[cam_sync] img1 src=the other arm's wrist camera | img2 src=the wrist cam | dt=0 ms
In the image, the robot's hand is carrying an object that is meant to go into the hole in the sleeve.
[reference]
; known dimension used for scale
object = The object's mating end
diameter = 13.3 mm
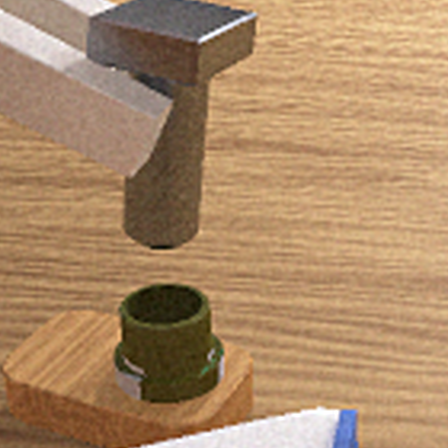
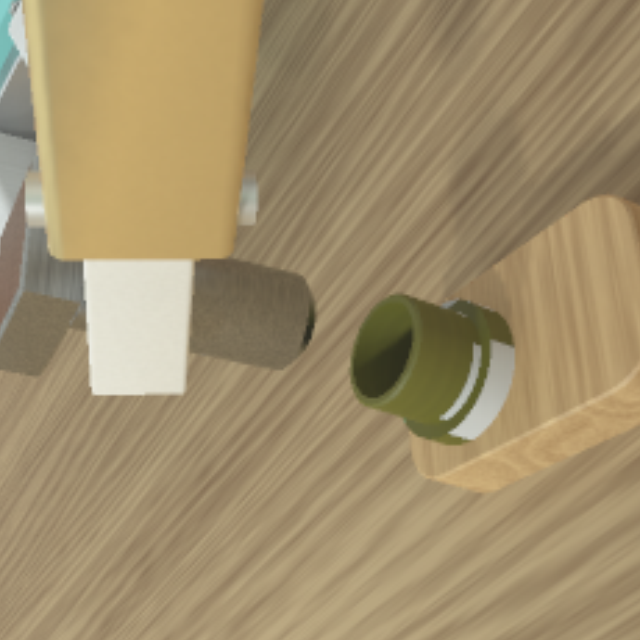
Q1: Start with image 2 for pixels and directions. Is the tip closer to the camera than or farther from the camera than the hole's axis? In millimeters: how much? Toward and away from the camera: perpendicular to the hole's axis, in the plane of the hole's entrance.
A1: 0.1 mm closer
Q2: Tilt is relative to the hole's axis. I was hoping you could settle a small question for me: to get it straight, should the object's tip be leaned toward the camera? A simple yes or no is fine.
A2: No
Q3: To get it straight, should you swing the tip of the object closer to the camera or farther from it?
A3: farther
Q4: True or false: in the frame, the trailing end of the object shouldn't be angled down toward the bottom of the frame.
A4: True
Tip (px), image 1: (160,237)
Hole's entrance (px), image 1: (164,304)
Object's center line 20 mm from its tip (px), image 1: (166,129)
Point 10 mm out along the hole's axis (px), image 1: (160,254)
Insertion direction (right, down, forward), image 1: [-0.06, 0.87, 0.48]
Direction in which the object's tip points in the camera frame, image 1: [-0.16, 0.87, 0.47]
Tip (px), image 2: (300,324)
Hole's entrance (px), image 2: (382,349)
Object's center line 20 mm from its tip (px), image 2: (159,293)
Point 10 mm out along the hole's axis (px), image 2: (320,329)
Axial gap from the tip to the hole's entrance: 13.3 mm
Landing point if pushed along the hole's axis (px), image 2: (382,351)
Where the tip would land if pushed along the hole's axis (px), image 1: (164,303)
